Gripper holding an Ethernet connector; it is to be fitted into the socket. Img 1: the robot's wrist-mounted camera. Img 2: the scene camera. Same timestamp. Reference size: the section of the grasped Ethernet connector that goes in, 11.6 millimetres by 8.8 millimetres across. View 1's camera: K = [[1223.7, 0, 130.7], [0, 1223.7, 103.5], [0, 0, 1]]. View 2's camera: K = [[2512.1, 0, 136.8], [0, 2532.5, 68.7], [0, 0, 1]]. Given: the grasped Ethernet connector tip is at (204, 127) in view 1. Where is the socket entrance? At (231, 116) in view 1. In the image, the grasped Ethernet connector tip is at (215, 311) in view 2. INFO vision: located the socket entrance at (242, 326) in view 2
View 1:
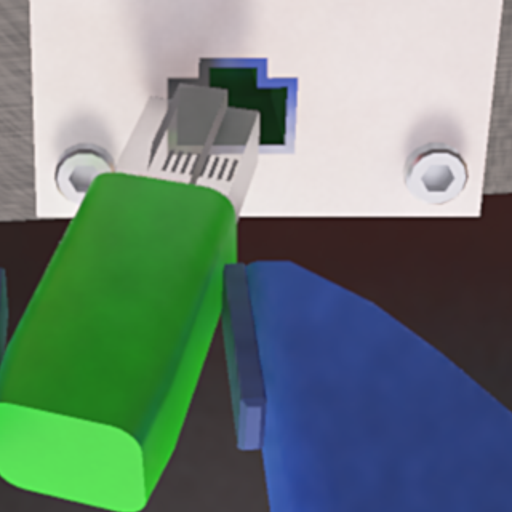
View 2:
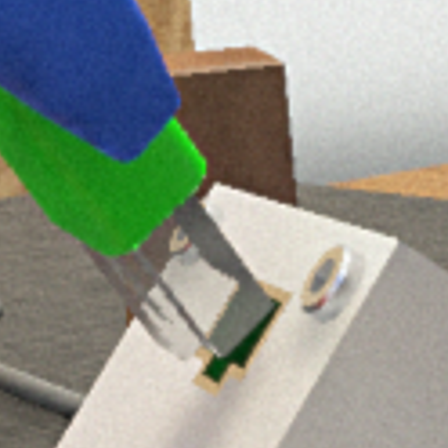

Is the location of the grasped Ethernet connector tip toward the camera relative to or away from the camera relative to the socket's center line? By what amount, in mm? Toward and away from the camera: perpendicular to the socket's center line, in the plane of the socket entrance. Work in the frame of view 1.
0.9 mm toward

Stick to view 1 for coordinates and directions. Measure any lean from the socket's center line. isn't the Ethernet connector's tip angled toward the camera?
yes

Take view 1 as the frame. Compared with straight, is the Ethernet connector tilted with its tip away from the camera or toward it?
It's tilted with its tip toward the camera.

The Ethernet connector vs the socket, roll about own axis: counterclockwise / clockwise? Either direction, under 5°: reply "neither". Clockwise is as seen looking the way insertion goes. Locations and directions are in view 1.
neither
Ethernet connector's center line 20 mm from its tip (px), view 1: (149, 258)
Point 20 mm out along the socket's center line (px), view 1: (248, 195)
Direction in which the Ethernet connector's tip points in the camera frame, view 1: [0.30, -0.59, 0.75]
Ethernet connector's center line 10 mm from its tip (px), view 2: (158, 235)
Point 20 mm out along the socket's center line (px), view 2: (62, 211)
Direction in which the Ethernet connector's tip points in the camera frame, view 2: [0.51, 0.71, 0.50]
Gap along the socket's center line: 4.1 mm
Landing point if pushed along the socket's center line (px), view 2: (251, 334)
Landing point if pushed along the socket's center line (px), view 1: (202, 113)

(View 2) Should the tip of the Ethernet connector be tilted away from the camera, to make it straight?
No

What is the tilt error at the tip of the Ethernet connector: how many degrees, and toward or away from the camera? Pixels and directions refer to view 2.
17° away from the camera
